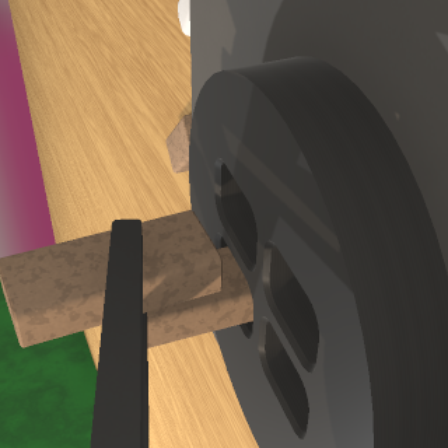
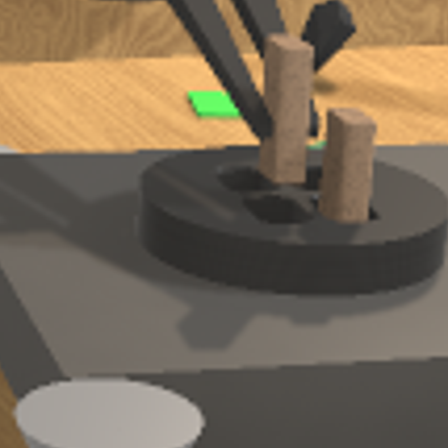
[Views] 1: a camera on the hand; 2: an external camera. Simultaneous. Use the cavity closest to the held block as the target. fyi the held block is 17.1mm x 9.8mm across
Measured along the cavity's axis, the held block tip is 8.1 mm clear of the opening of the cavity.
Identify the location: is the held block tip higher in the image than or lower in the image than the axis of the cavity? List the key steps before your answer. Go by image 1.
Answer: Tip at (206, 249), cavity at (234, 214)
Gap along the axis ≈ 8.1 mm
Pushed straight in, it lands at (244, 240)
Its miss has a component of 27.9 px toward the bottom of the picture
Scale that way ≈ 4.85 px/mm
Offset = 27.9 / 4.85 = 5.8 mm
=> Lower

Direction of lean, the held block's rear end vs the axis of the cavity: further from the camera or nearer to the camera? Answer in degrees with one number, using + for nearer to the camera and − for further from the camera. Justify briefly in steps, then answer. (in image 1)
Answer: If it were straight, the held block would be seen about 76° from end-on
It's seen about 73° from end-on
Its rear end leans 76 - 73 = 3° nearer to the camera, so its tip points further from the camera
=> 3

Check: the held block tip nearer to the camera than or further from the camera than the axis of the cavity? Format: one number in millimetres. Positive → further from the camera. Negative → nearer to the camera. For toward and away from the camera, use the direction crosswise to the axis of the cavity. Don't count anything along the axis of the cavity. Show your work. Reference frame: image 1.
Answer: Image 1: tip at (206, 249), cavity at (234, 214)
Image 2: tip at (281, 176), cavity at (276, 209)
Let g be the gap along the axis, d the offset away from image 1's camera, and s the offset downward in image 1
s ≈ 5.8 mm
In image 1 it looks 7.1 mm out along the axis: 0.96 g + 0.28 d - 0.01 s = 7.1
In image 2 it looks 0.6 mm across the axis (right is positive): 0.89 d + 0.45 s = 0.6
Solving: g = 8.1 mm, d = -2.3 mm
=> -2.3
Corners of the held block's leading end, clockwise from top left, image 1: (192, 208), (222, 258), (221, 291), (192, 240)
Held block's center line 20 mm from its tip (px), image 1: (112, 274)
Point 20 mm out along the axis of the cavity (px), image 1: (141, 235)
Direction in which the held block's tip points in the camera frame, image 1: [0.93, -0.26, 0.27]
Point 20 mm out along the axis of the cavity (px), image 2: (282, 144)
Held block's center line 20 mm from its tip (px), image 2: (285, 110)
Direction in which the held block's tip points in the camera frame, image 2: [-0.04, 0.97, 0.26]
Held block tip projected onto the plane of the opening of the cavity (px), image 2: (279, 203)

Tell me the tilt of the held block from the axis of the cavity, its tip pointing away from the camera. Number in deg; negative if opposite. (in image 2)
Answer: -3
